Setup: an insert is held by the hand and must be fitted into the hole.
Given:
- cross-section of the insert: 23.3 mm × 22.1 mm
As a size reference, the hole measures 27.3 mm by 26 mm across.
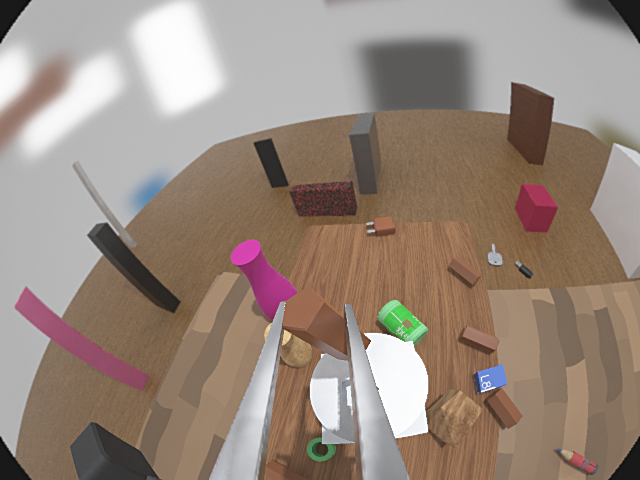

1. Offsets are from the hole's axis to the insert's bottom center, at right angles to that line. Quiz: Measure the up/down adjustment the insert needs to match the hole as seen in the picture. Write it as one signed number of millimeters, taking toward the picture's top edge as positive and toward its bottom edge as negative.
-23.1 mm
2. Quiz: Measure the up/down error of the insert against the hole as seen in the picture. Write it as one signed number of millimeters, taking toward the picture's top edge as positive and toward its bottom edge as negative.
+23.1 mm
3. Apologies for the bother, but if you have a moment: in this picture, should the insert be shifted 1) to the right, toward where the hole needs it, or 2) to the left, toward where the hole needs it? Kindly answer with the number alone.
2
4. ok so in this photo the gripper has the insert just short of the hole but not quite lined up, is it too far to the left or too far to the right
too far to the right
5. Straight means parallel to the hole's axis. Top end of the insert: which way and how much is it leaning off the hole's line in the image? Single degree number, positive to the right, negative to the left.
-19°
